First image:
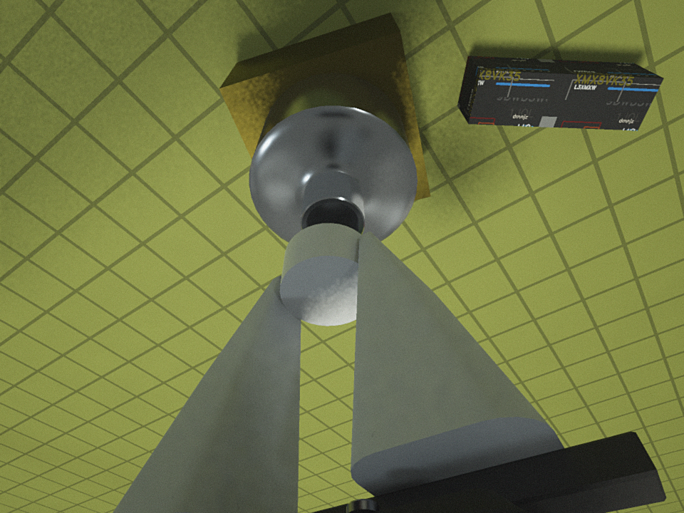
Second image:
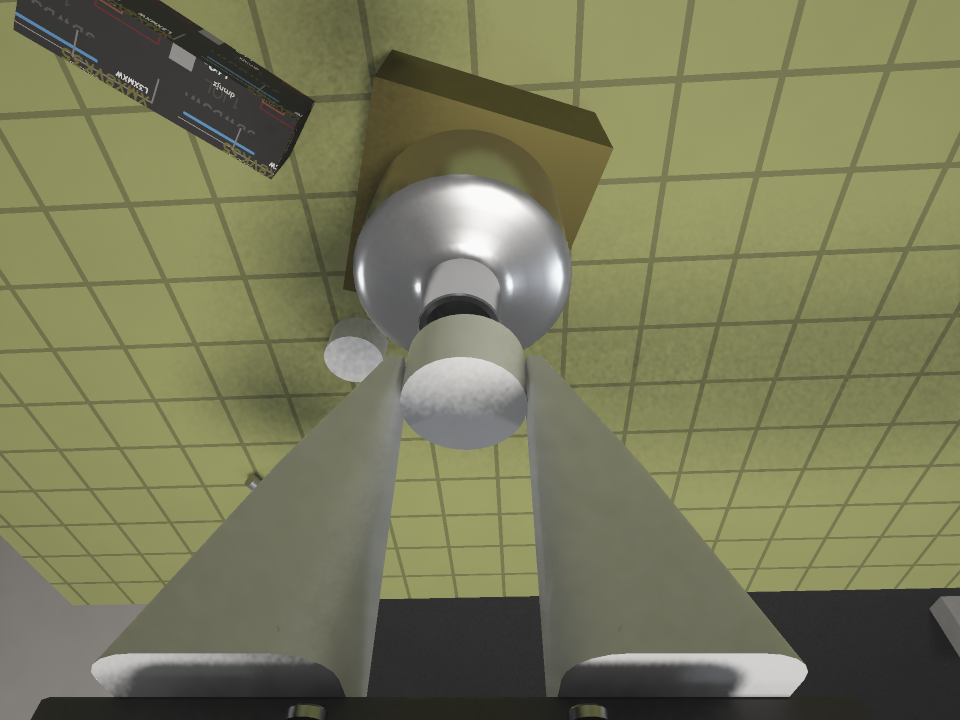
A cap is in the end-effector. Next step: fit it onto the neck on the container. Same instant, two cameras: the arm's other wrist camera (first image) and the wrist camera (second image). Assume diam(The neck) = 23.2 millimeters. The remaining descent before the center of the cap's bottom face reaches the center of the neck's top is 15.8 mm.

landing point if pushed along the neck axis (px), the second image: (468, 324)
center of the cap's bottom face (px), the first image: (328, 258)
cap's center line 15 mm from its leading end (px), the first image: (328, 289)
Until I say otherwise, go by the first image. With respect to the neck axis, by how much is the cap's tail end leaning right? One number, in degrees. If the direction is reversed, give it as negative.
1
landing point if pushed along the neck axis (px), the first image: (329, 231)
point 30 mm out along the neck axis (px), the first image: (331, 281)
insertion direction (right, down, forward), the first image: [-0.01, -0.63, 0.78]
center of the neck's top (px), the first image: (332, 225)
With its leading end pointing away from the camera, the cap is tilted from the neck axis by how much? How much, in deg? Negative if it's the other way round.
0
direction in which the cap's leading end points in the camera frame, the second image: [0.02, -0.63, 0.78]
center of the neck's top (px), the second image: (459, 329)
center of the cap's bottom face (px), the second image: (466, 361)
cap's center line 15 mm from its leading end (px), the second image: (463, 402)
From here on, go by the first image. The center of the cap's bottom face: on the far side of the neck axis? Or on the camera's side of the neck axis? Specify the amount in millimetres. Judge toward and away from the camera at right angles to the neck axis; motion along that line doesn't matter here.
far side, 2.7 mm
